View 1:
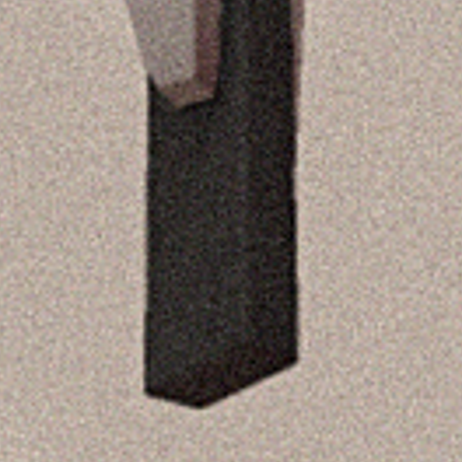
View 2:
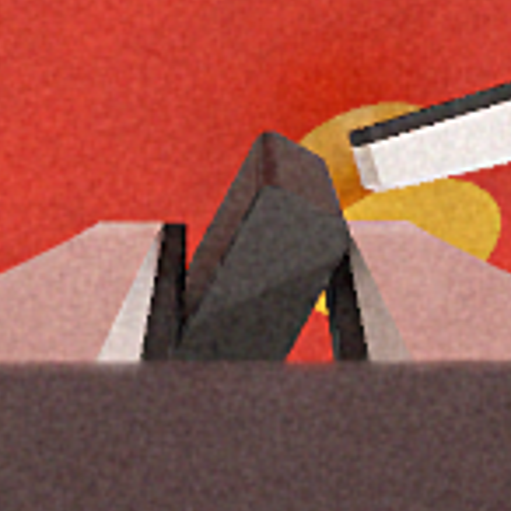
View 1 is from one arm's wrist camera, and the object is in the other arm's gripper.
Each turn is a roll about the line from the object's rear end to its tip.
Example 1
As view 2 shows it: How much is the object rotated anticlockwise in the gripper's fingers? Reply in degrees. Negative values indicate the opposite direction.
-29
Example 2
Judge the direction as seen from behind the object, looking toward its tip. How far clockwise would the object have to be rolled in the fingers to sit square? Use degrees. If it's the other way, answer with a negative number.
-29
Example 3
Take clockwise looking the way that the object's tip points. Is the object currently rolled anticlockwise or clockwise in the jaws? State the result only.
clockwise
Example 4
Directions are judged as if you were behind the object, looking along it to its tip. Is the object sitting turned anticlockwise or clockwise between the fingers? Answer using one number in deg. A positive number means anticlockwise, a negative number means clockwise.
-29
